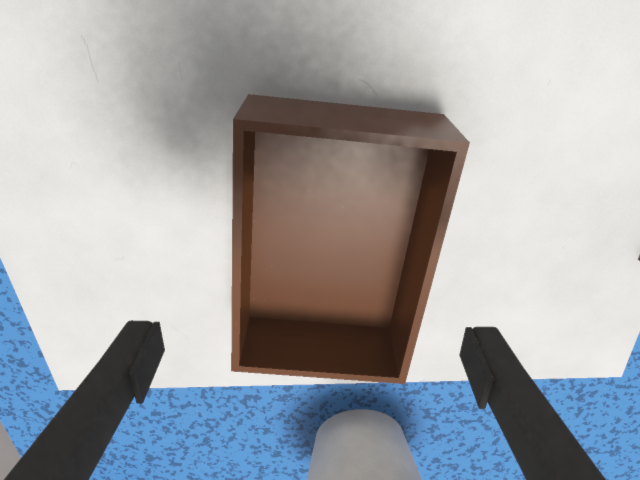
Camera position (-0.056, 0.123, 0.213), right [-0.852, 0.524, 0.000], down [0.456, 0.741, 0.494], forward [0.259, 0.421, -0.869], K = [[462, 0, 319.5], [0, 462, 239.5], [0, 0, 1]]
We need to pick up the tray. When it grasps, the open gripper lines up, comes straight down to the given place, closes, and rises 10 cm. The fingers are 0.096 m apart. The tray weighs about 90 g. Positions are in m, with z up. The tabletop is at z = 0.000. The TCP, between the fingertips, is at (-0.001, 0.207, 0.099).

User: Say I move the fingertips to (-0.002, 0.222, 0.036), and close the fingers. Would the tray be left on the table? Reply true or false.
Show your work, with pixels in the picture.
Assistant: Open fingertips: (227, 263) and (439, 267)
Their height above the table: 0.036 m
Way in: clear.
The fingers overlap it by 0.005 m from their tips.
Width at the pads: 0.090 m
Once gripped, the pads press on it about 5° from head-on.
Weight: about 90 g
Center of mass: (332, 243), 0.005 m horizontally from the middle of where it's gripped
The pads can hold that.
Answer: false

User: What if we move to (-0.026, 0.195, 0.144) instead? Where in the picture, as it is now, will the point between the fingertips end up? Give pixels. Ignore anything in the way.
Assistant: (375, 397)

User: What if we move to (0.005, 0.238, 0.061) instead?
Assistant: (339, 329)

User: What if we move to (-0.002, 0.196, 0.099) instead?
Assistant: (297, 313)

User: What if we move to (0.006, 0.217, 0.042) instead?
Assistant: (311, 271)

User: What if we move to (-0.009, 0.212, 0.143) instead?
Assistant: (347, 464)

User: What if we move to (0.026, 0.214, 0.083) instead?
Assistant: (261, 350)

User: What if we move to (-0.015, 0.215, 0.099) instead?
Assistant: (363, 336)

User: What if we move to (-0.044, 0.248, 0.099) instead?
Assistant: (486, 367)
